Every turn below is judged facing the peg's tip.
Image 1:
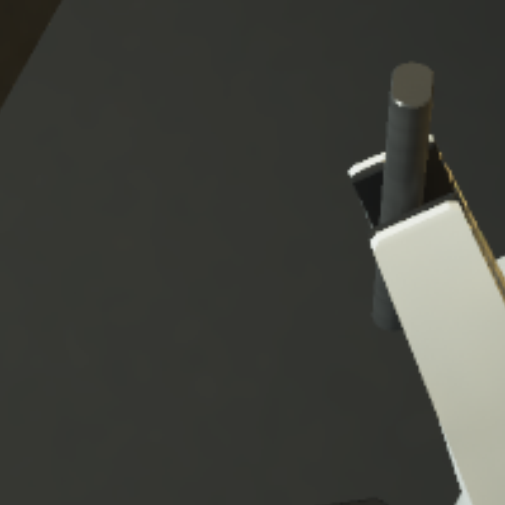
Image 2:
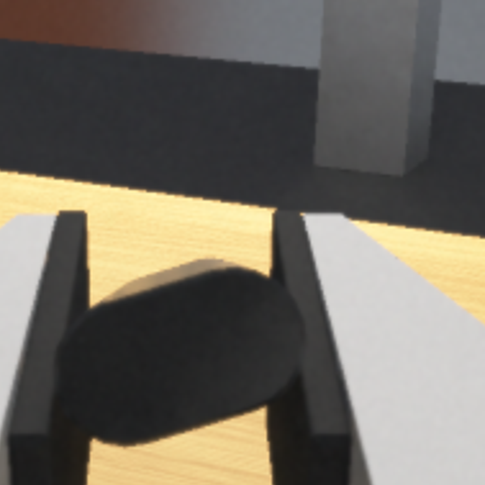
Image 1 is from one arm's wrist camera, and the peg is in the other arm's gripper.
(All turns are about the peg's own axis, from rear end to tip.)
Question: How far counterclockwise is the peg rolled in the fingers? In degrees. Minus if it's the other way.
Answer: -17

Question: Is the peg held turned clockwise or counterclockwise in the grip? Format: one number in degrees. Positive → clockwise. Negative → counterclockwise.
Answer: 17
